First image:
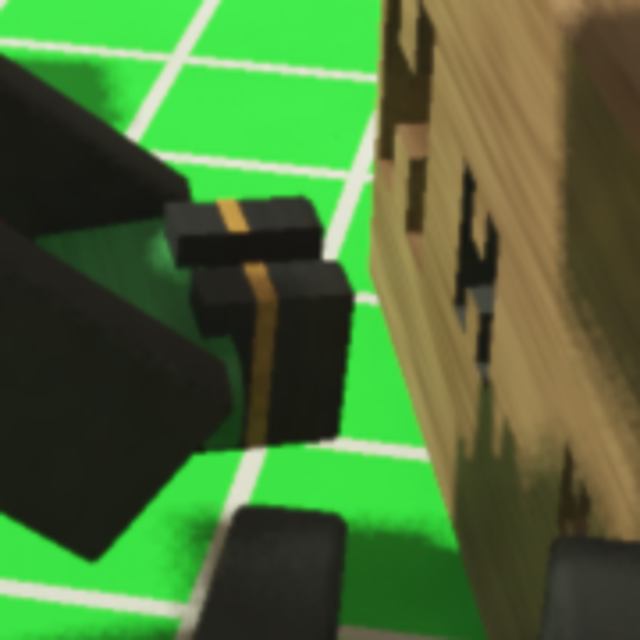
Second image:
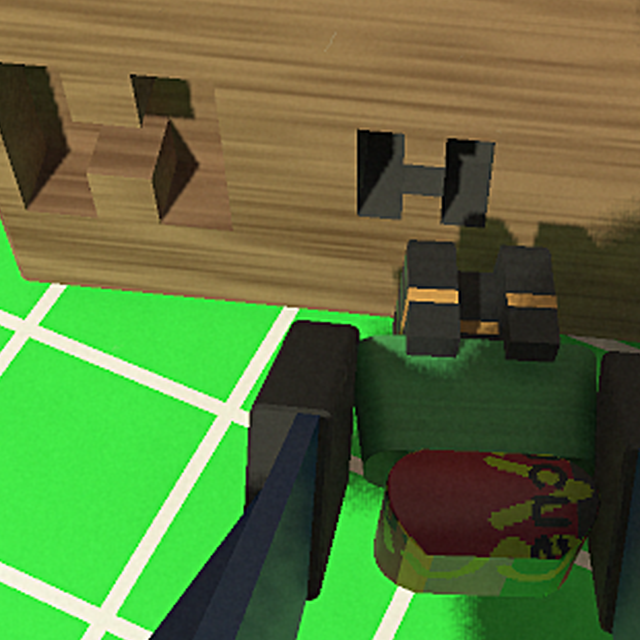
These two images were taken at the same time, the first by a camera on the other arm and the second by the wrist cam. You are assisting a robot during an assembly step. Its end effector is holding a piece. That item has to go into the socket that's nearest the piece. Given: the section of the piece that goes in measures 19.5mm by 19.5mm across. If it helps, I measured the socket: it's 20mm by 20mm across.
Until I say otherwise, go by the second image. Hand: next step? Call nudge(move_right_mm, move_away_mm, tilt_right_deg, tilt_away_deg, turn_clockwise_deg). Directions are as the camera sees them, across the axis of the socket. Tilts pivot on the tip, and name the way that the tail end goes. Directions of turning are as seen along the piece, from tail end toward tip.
nudge(-8.1, 0.1, -7, 2, -5)
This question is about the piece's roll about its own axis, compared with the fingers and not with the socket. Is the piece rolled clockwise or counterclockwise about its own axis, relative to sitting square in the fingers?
clockwise
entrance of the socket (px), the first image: [475, 273]
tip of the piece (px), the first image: [326, 316]
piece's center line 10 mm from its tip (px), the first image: [237, 323]
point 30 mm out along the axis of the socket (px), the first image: [212, 285]
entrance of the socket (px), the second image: [423, 180]
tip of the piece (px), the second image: [467, 284]
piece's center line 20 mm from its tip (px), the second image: [475, 405]
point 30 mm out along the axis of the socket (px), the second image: [402, 348]
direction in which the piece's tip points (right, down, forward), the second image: [-0.02, -0.80, 0.60]
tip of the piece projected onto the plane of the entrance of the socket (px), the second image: [477, 186]
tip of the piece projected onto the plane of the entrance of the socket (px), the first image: [490, 309]
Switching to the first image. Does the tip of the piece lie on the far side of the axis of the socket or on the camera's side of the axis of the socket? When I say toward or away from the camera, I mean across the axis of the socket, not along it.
camera's side
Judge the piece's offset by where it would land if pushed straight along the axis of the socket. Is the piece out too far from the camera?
No
